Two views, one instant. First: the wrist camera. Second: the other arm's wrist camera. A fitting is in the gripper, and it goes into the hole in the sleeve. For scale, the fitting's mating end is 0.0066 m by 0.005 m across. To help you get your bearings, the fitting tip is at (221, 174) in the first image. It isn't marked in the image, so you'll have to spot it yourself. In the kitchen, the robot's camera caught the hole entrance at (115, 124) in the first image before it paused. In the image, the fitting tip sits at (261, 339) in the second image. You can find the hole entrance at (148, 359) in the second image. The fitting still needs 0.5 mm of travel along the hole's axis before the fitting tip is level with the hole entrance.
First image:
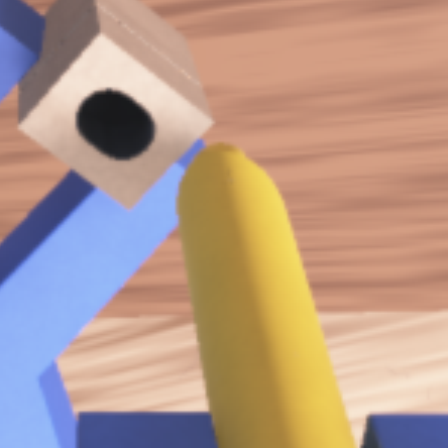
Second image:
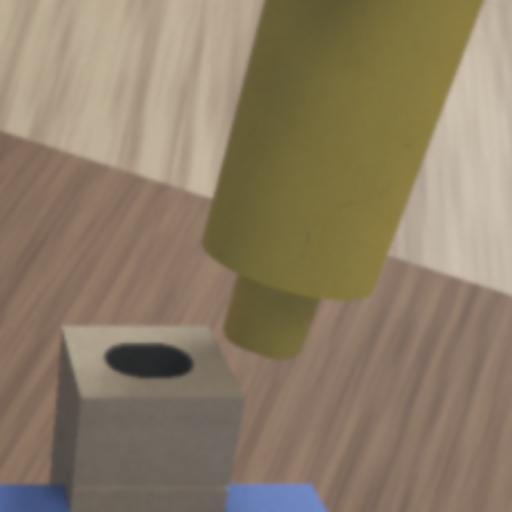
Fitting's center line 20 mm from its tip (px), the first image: (253, 310)
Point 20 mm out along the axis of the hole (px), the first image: (131, 226)
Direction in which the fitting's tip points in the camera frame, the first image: [0.06, -0.49, 0.87]
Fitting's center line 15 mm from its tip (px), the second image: (312, 178)
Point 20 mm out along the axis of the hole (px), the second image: (178, 124)
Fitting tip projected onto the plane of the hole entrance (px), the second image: (260, 344)
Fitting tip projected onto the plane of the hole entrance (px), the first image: (220, 171)
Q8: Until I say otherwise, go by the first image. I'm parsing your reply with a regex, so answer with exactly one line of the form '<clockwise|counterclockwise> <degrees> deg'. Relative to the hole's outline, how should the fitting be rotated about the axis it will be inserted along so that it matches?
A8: counterclockwise 30 deg
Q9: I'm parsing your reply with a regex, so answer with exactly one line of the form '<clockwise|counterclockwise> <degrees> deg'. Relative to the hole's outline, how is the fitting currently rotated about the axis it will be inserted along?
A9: clockwise 30 deg
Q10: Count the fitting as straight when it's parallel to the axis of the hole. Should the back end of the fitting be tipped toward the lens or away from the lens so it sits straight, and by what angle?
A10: Toward the lens, 6°
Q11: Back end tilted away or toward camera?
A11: away
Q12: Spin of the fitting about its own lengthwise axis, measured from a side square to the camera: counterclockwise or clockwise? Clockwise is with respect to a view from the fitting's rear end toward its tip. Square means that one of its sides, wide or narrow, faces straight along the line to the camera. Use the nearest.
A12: Counterclockwise
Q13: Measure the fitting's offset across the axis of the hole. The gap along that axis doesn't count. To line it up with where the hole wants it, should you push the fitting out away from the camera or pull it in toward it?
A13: Pull in
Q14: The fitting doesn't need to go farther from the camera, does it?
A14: No, it doesn't.
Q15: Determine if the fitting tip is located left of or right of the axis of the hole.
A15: Right
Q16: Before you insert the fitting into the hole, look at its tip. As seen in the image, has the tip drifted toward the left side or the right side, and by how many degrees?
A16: The right side, 2 degrees
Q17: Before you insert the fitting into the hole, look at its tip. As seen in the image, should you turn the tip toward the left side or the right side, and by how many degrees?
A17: The left side, 2 degrees
